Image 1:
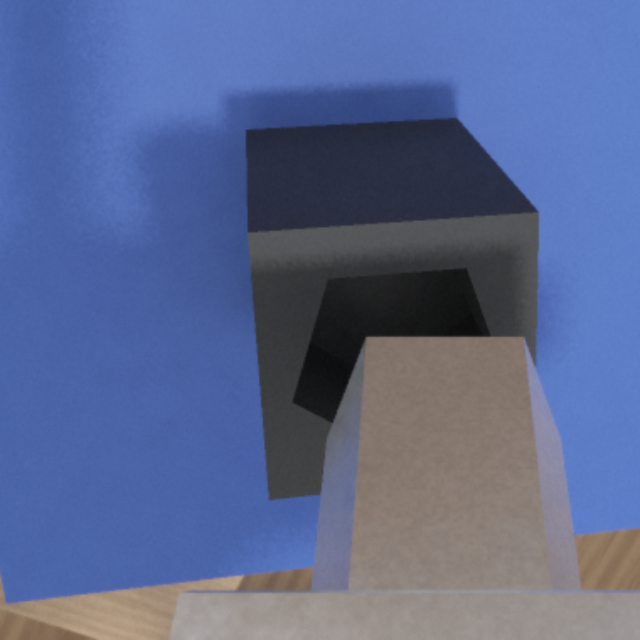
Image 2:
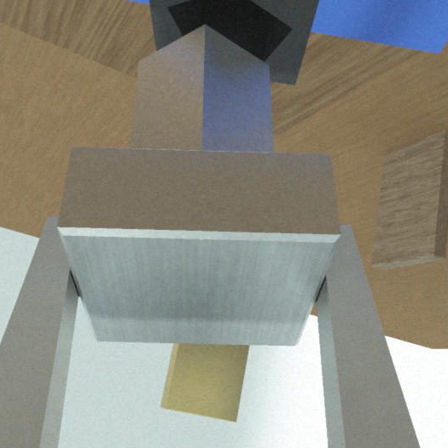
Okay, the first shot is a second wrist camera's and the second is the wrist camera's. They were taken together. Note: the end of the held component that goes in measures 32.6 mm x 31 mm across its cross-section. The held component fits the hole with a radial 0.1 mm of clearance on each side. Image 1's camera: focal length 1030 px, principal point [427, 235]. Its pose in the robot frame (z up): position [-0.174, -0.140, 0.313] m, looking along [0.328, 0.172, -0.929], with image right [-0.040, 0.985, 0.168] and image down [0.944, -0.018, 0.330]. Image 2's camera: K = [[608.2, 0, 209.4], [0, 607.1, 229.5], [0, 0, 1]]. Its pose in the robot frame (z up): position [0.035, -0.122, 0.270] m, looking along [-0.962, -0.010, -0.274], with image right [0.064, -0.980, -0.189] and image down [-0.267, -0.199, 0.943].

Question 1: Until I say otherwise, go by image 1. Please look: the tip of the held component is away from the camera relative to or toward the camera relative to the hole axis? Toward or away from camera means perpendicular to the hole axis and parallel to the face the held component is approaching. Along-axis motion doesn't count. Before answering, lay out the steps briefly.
Image 1: tip at [444, 412], hole at [400, 360]
Image 2: tip at [203, 79], hole at [228, 30]
Let g be the gap along the axis, d the offset away from image 1's camera, and s the offset to the right in image 1
s ≈ 3.4 mm
In image 1 it looks 8.6 mm out along the axis: 0.46 g + 0.89 d - 0.02 s = 8.6
In image 2 it looks 13.0 mm out along the axis: 0.83 g - 0.52 d + 0.2 s = 13.0
Solving: g = 15.8 mm, d = 1.6 mm
Final answer: away
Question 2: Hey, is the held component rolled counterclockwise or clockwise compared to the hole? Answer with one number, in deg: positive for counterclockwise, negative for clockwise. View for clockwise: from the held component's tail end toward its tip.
1
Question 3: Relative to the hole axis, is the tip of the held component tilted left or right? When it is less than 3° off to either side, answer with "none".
right
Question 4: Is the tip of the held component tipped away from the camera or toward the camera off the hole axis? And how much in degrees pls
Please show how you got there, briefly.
Tip at [444, 412]
30 mm back along its center line: [447, 607]
If it were straight, that would be at [494, 547]
The difference has a component of 51.1 px away from the camera
At about 7.31 px/mm, that's 51.1 / 7.31 = 7.0 mm
Its tail end leans asin(7.0 / 30) = 13° that way, so its tip points toward the camera
Final answer: 13° toward
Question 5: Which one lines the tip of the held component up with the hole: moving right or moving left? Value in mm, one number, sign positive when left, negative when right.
3.4
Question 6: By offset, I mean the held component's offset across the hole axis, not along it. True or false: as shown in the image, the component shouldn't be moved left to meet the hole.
False
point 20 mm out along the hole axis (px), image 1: [422, 427]
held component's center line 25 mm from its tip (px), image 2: [201, 153]
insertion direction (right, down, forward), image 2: [0.19, -0.94, 0.27]
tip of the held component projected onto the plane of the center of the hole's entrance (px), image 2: [215, 26]
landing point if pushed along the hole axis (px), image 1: [424, 360]
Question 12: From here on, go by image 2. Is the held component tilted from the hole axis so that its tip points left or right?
left
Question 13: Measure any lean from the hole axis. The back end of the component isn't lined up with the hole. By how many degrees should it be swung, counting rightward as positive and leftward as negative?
-8°
